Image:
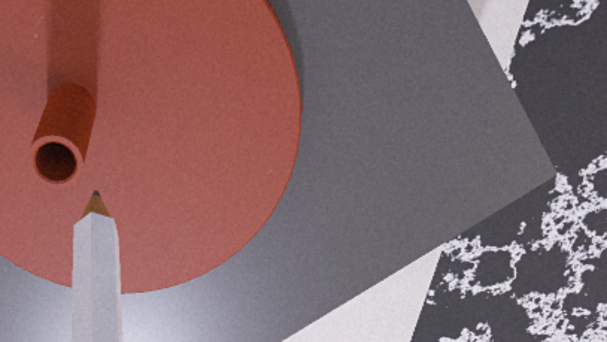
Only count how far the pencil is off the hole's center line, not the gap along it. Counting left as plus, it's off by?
-10 mm

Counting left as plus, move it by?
10 mm

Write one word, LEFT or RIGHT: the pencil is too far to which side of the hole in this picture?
RIGHT

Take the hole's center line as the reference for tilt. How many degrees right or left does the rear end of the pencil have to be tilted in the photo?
7° left.

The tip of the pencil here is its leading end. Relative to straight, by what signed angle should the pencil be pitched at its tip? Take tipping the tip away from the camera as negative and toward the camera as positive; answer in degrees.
-5°

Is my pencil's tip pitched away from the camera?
No.

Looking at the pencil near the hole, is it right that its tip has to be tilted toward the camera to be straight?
No

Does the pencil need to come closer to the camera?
No.

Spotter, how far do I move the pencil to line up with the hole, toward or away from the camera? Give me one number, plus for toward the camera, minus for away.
-12 mm

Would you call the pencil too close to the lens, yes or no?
Yes
